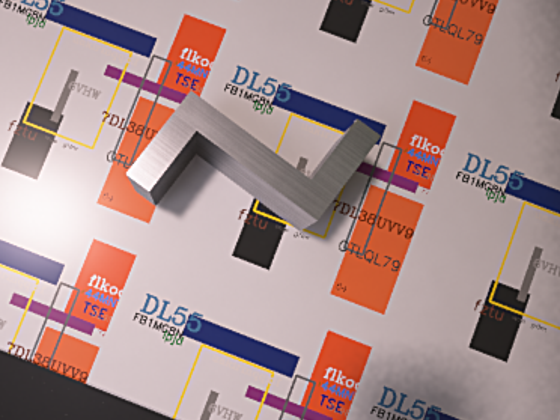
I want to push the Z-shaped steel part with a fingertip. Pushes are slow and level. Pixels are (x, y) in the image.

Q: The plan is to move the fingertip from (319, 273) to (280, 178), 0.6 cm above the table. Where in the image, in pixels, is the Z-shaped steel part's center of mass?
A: (249, 165)

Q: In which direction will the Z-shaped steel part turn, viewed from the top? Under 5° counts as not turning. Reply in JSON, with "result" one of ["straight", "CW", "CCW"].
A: {"result": "CCW"}
